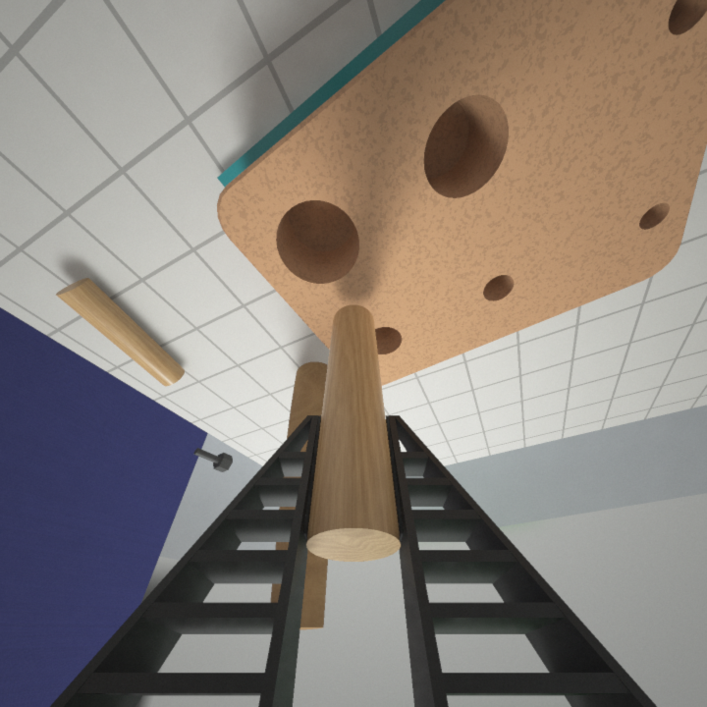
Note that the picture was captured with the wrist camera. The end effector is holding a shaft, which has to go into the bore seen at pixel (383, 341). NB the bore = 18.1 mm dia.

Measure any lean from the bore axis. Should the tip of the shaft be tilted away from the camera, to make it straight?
No
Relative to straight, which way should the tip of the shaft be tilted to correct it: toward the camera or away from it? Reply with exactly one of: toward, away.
toward
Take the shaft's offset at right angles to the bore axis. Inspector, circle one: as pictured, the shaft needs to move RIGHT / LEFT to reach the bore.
Right
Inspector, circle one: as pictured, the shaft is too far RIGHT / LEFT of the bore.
Left
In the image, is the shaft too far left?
Yes
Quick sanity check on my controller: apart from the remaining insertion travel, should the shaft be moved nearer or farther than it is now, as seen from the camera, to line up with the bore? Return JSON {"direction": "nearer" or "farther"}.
{"direction": "farther"}
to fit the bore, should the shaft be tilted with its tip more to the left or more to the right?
left
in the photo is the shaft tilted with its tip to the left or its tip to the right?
right
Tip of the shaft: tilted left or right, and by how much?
Right by 1.6°
